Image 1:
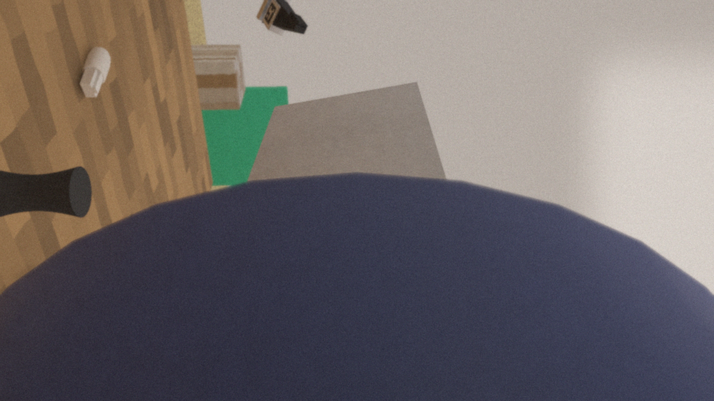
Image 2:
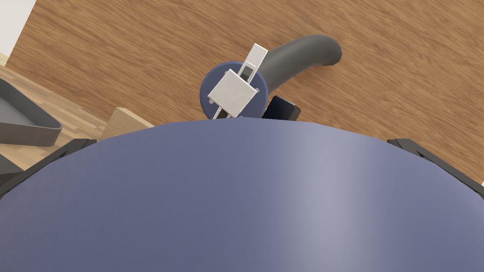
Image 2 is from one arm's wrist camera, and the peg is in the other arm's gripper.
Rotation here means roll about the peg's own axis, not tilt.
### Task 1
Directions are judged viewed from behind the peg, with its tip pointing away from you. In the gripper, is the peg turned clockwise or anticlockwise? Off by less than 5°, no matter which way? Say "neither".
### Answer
anticlockwise
